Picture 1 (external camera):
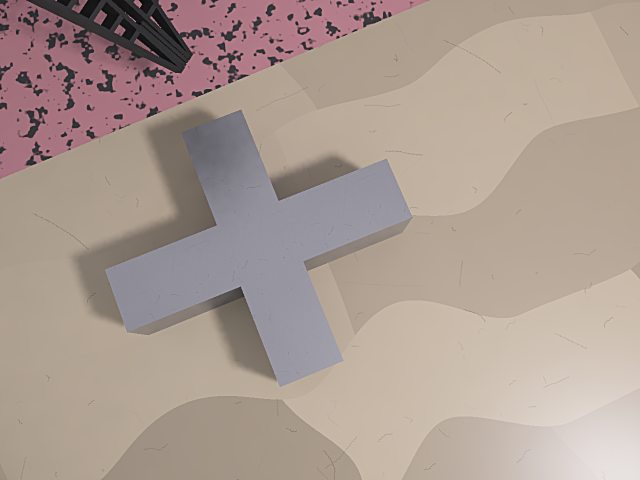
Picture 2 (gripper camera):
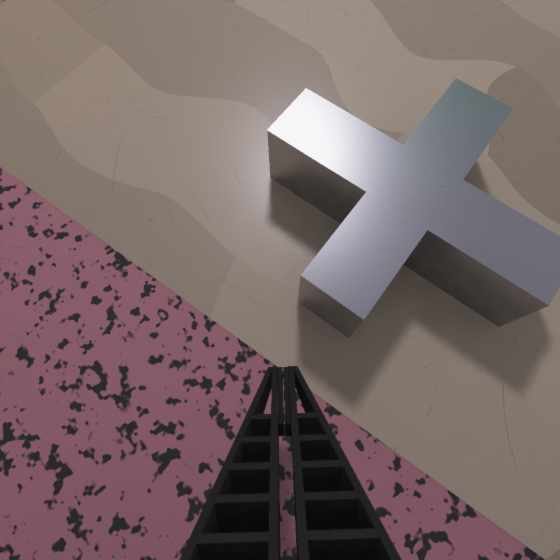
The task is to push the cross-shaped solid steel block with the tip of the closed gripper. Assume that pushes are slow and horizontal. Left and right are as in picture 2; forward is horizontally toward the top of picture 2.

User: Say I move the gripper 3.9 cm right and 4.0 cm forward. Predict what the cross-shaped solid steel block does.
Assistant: It slides, and turns counterclockwise by about 10° (seen from above).

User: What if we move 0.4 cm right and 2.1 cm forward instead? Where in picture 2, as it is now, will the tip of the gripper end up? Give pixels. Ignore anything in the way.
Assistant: (295, 307)

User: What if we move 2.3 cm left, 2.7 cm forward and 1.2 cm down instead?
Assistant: (219, 301)
